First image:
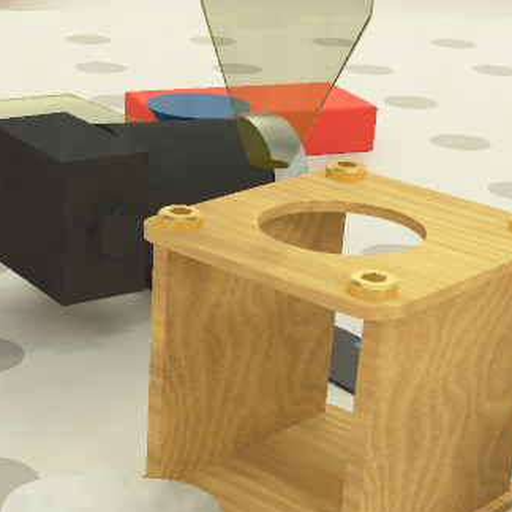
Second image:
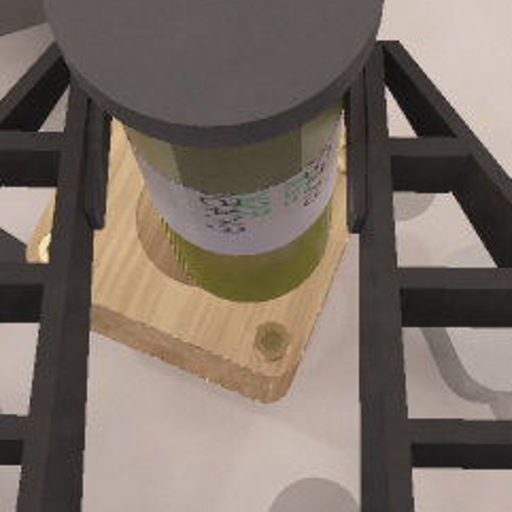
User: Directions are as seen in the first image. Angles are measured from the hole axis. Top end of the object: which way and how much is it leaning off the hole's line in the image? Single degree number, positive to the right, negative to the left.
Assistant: 2°

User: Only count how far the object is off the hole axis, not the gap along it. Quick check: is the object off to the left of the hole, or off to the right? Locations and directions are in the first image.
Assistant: It's off to the left.

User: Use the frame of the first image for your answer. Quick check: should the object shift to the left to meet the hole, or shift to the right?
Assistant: It should shift to the right.

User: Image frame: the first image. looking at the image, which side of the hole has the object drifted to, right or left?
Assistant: left

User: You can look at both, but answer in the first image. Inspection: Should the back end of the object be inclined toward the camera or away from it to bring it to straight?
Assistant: The back end should be inclined 2° toward the camera.

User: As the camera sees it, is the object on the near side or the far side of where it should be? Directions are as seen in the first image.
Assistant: the near side

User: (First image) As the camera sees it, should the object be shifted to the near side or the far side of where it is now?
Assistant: the far side
